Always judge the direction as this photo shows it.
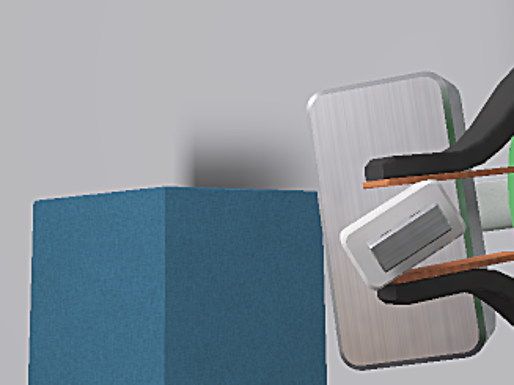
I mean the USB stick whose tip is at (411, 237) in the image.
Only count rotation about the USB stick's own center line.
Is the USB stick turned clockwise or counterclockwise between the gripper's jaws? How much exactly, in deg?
26 degrees counterclockwise
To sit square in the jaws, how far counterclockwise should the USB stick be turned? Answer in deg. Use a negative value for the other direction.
-26
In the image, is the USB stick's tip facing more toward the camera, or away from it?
Toward
